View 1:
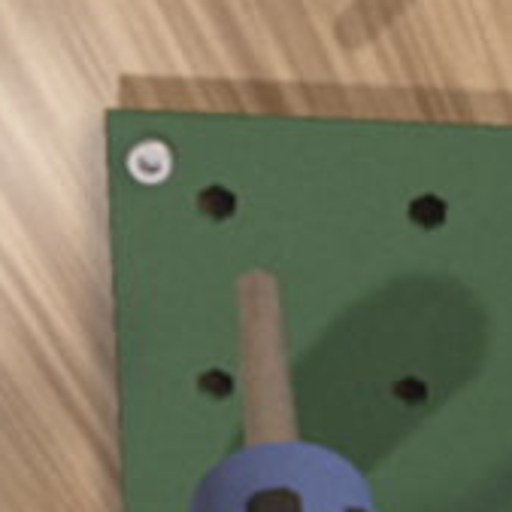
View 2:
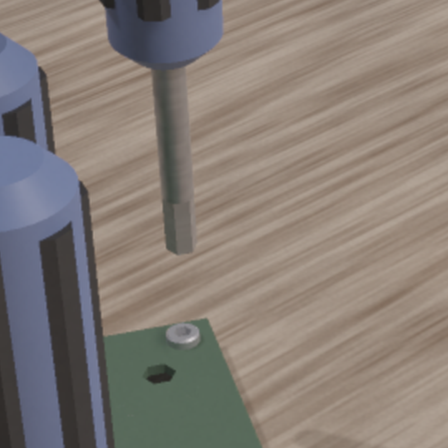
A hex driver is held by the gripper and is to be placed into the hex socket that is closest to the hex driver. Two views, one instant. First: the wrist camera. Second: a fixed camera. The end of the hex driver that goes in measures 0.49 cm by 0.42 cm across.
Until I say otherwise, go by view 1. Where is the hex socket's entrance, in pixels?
[216, 203]

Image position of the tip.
[255, 287]

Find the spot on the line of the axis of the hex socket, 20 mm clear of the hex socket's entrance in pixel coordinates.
[204, 285]

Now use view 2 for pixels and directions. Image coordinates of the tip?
[181, 247]

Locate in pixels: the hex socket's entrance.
[159, 373]

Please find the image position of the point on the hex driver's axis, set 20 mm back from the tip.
[173, 138]

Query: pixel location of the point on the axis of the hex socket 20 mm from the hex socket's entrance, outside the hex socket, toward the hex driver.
[150, 270]

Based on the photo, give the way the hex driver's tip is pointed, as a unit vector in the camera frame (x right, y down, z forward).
[0.05, 0.81, 0.59]

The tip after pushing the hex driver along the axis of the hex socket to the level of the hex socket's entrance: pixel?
[192, 390]

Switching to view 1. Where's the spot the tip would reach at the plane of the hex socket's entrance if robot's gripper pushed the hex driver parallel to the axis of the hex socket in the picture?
[264, 175]

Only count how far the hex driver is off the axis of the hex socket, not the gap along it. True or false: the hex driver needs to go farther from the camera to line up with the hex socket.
True

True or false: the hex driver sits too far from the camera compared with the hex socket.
False

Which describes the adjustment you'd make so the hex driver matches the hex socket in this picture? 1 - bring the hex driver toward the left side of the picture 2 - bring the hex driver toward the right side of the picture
1

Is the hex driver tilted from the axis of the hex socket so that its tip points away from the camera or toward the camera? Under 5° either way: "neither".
neither

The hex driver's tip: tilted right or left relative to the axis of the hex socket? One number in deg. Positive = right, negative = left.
-6

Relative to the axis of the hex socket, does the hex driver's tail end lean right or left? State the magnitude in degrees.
6° right

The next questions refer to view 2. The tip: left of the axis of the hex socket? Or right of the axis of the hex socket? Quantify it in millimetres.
5.1 mm right
